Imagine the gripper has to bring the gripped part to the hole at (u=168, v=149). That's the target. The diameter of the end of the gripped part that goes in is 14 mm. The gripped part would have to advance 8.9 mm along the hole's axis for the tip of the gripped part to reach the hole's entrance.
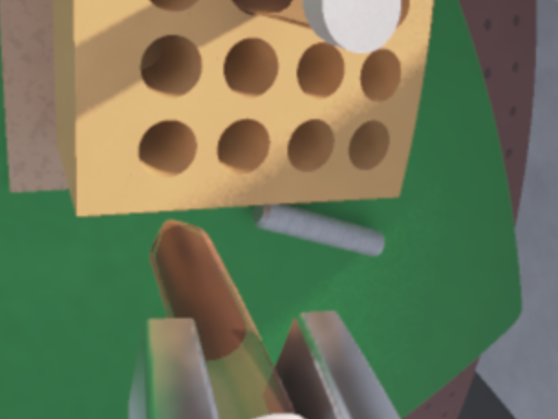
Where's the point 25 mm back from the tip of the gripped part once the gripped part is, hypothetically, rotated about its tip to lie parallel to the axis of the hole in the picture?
(203, 285)

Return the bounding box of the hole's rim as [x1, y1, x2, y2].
[138, 119, 197, 177]

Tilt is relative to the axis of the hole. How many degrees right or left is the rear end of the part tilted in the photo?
5° left.

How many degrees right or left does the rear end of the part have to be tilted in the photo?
5° right.

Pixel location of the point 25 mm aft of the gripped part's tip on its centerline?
(194, 284)

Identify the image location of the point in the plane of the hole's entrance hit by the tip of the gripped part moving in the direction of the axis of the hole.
(160, 210)

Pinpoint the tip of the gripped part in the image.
(169, 226)

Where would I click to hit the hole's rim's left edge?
(138, 149)

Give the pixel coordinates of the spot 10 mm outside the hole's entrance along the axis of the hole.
(180, 164)

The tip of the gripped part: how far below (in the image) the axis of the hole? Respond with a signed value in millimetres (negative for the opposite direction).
16

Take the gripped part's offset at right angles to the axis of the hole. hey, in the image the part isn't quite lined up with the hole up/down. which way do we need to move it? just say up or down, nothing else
up

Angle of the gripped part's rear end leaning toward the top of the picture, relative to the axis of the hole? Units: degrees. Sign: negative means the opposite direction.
1

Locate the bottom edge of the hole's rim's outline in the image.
(165, 177)
